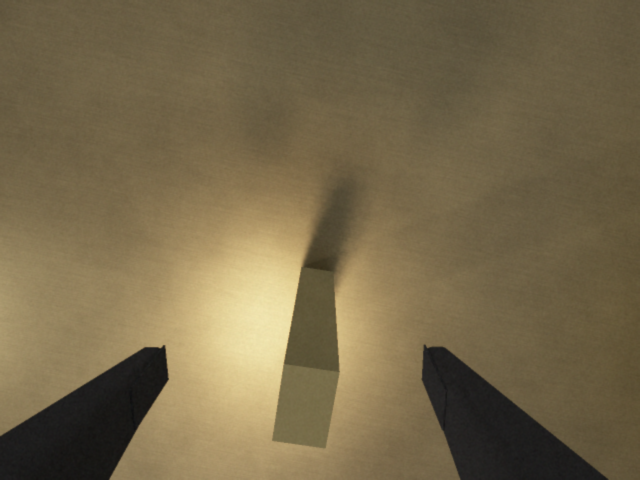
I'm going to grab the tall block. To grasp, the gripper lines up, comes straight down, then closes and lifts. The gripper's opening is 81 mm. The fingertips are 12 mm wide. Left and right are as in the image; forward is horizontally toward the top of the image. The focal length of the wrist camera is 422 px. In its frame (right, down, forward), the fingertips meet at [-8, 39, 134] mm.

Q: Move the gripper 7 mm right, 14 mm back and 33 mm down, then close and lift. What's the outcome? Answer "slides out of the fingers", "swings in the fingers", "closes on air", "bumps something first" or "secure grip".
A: secure grip

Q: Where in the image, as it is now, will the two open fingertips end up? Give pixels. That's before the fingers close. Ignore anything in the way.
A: [217, 352] and [419, 351]

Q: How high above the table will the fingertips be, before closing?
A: 98 mm

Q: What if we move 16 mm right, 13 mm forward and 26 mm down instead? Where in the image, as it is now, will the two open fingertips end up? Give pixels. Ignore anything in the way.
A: [231, 295] and [451, 294]

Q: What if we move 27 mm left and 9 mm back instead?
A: [87, 386] and [337, 386]

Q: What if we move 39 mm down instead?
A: [201, 312] and [400, 312]

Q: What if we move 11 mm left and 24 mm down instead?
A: [162, 328] and [379, 328]

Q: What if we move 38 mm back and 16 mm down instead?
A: [191, 430] and [406, 430]

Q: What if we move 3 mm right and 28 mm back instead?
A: [182, 437] and [425, 438]

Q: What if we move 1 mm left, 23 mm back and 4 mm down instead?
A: [175, 417] and [414, 418]

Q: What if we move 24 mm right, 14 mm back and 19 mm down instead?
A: [254, 369] and [475, 369]
